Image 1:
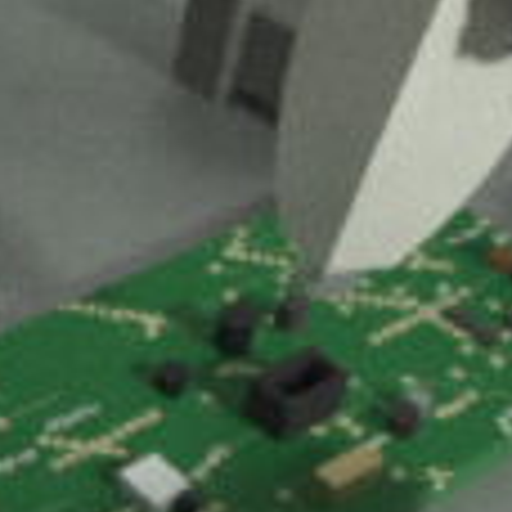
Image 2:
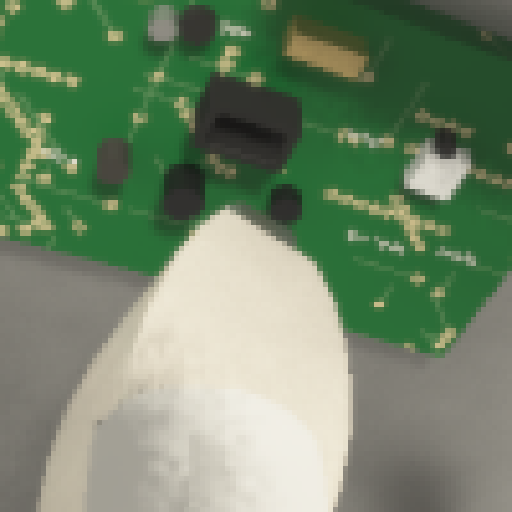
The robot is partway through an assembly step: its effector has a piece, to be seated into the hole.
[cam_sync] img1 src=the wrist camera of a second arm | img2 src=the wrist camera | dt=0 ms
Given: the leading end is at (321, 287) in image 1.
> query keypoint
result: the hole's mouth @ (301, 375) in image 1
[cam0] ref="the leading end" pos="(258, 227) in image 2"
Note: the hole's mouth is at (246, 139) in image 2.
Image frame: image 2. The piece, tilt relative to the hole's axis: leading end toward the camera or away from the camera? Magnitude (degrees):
Away, 5°
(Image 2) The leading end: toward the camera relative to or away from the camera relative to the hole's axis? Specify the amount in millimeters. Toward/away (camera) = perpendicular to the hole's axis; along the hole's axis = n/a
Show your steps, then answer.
Image 2: leading end at (258, 227), hole at (246, 139)
Image 1: leading end at (321, 287), hole at (301, 375)
Let g be the gap along the axis, d the offset away from image 2's camera, and s the offset to the right in image 2
s ≈ 1.4 mm
In image 2 it looks 11.6 mm out along the axis: 0.63 g + 0.77 d = 11.6
In image 1 it looks -0.8 mm across the axis (right is positive): -0.99 d - 0.16 s = -0.8
Solving: g = 17.7 mm, d = 0.6 mm
=> Away, 0.6 mm
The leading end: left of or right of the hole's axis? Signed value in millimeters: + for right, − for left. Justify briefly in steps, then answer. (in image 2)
Leading end at (258, 227), hole at (246, 139)
Gap along the axis ≈ 17.6 mm
Pushed straight in, it lands at (256, 142)
Its miss has a component of 9.8 px right
Scale that way ≈ 7.23 px/mm
Offset = 9.8 / 7.23 = 1.4 mm
=> 1.4
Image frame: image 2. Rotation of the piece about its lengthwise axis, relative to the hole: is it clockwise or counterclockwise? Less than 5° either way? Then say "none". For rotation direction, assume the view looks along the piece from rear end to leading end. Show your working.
Across its leading end, its midline runs from (227, 209) to (288, 245)
Matched to the hole, that would run from (225, 212) to (291, 242)
So it's rolled about 9° clockwise
=> Clockwise
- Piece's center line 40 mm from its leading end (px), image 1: (432, 31)
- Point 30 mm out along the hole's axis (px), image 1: (349, 213)
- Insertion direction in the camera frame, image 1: [-0.09, 0.76, 0.64]
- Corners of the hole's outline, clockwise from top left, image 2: (218, 114), (289, 136), (274, 163), (204, 142)
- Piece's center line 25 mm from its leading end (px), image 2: (222, 358)
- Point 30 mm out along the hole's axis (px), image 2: (248, 292)
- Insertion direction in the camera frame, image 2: [0.01, -0.84, 0.54]
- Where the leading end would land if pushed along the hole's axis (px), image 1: (294, 379)
